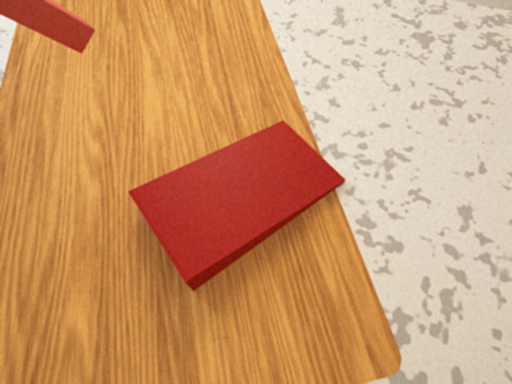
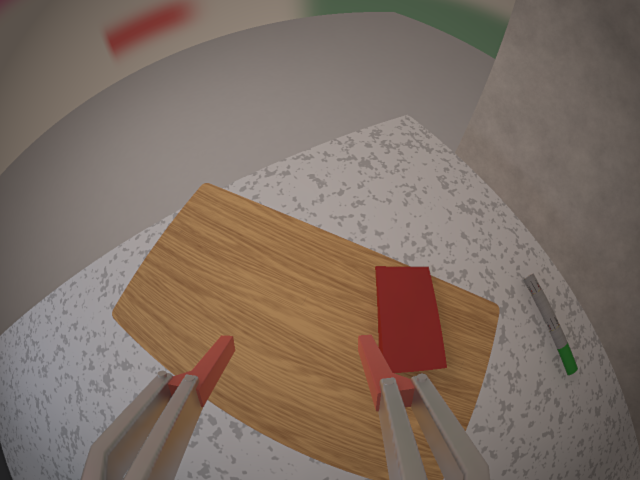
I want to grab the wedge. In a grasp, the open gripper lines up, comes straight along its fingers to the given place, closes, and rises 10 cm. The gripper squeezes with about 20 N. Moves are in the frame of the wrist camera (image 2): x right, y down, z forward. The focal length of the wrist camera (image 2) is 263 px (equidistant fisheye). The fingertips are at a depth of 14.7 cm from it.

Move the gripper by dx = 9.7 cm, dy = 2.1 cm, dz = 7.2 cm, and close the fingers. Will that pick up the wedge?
Yes.

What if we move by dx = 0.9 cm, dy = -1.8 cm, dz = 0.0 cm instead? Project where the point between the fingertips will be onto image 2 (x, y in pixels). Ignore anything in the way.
(310, 317)

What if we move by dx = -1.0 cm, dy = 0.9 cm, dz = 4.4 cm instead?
(287, 333)

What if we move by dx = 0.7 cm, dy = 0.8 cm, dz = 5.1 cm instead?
(310, 329)

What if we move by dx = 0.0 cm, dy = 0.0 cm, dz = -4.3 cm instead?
(286, 382)

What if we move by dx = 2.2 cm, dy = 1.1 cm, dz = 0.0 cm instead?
(331, 361)

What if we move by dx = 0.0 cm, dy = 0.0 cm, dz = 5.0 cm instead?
(300, 320)

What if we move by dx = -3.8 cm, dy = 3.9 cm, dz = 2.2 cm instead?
(247, 379)

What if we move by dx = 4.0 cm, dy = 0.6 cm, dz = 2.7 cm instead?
(355, 338)
